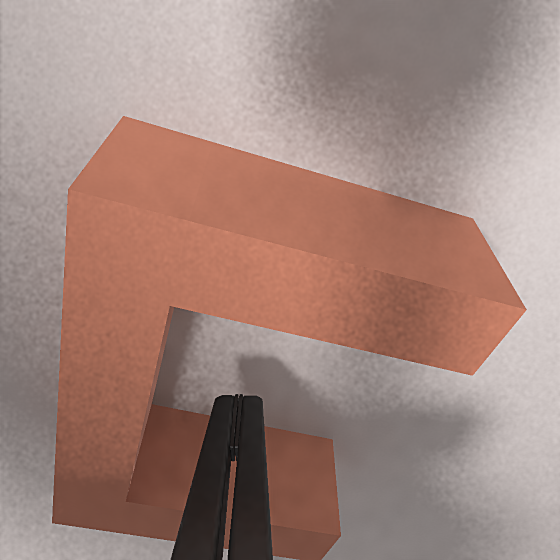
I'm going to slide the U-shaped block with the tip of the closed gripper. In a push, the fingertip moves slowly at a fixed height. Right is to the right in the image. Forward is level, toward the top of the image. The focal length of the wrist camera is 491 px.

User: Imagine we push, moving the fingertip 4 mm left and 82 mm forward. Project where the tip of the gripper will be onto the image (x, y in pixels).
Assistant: (174, 5)

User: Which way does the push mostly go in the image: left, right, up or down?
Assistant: up

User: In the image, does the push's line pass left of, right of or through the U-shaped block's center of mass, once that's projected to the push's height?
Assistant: Right of it

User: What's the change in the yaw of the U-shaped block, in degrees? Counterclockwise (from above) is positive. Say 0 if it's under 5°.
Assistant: 12
